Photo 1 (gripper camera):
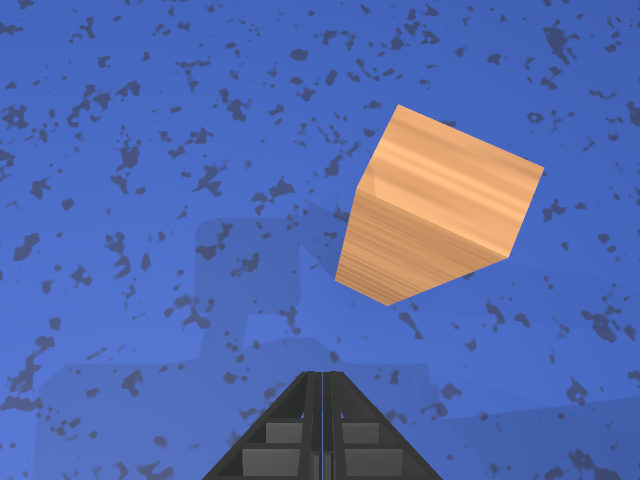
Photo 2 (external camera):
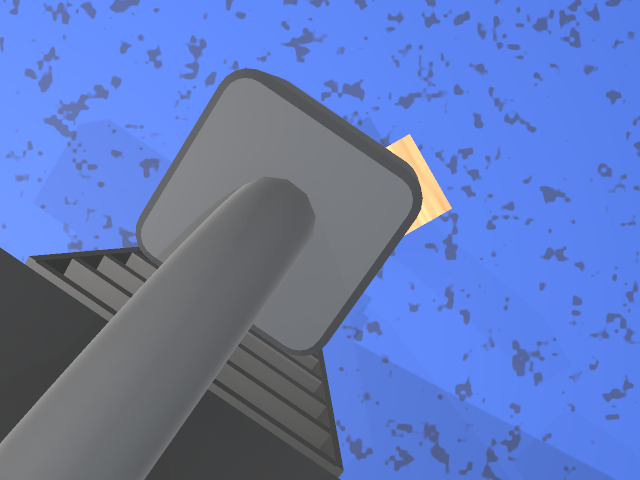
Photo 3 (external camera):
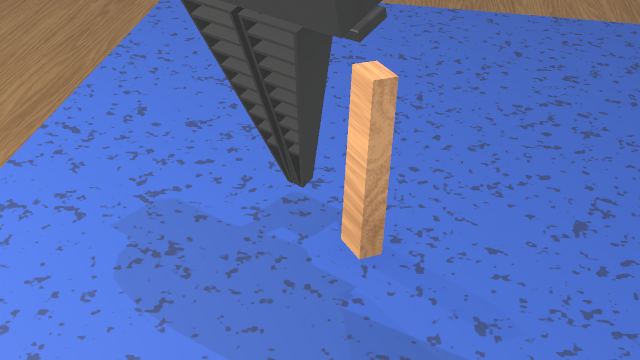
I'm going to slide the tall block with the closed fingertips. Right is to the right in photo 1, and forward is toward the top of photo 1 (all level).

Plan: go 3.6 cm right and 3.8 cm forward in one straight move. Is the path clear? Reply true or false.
false
